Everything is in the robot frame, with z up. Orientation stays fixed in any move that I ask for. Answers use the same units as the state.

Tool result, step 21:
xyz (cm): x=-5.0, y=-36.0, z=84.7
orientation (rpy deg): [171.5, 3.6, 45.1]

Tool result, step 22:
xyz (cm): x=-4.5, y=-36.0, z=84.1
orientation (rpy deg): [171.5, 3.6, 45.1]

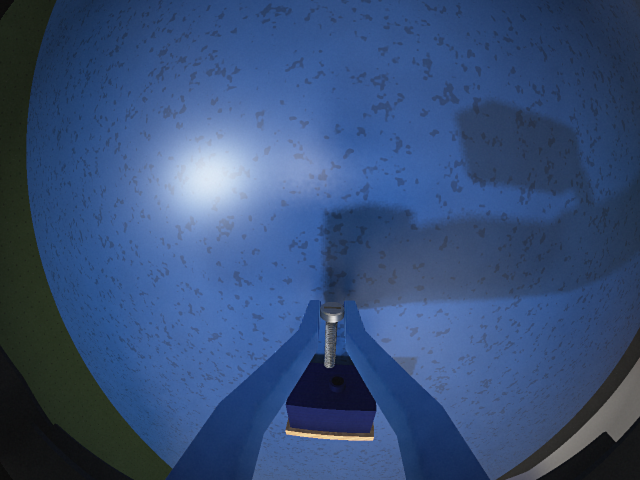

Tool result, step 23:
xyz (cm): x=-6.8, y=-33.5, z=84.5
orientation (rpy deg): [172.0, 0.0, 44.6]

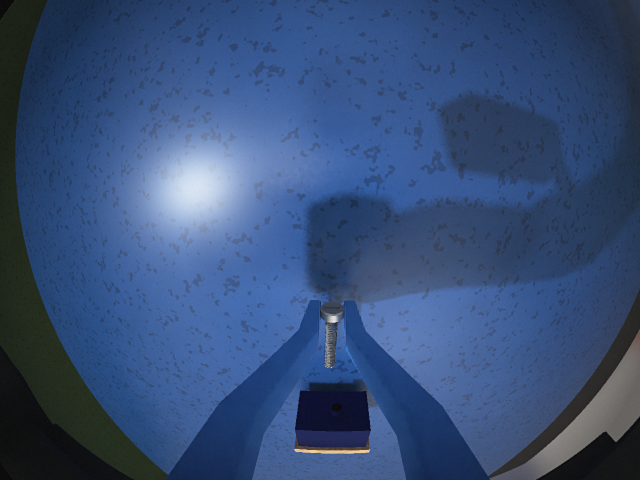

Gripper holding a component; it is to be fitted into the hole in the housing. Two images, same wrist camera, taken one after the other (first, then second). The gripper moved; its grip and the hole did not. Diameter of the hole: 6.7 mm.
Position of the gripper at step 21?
x=-5.0, y=-36.0, z=84.7

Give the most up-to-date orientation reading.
[172.0, 0.0, 44.6]

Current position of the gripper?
x=-6.8, y=-33.5, z=84.5
